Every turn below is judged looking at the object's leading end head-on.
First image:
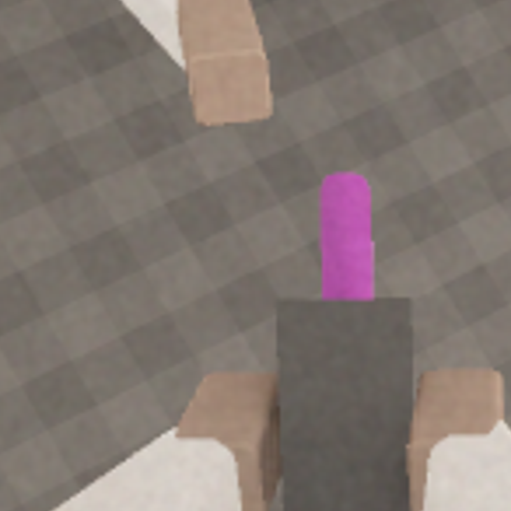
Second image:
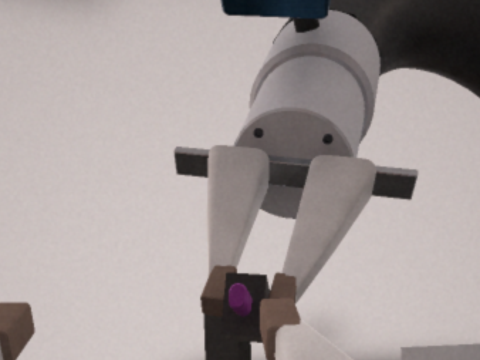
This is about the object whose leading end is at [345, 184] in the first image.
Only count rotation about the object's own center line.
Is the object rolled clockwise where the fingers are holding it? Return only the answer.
No
